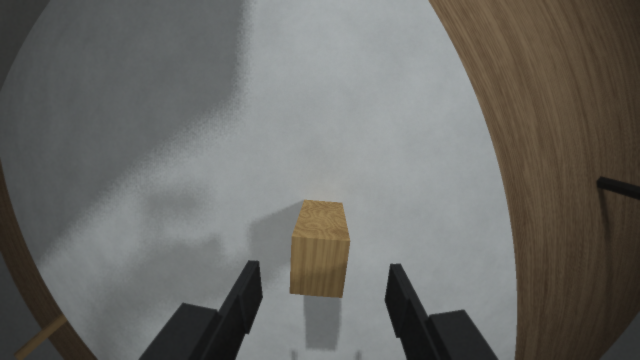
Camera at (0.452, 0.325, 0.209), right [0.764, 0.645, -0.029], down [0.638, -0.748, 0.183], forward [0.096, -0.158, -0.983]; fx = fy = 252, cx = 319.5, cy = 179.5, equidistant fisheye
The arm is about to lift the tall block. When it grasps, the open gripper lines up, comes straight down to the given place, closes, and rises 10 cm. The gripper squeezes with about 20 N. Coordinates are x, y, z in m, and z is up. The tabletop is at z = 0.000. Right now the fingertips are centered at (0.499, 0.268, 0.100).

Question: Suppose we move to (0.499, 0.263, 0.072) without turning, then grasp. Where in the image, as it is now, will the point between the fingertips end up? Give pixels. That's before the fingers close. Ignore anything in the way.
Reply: (320, 262)

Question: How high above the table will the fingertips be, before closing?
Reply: 0.072 m

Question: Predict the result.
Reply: It's held firmly, and lifts cleanly.
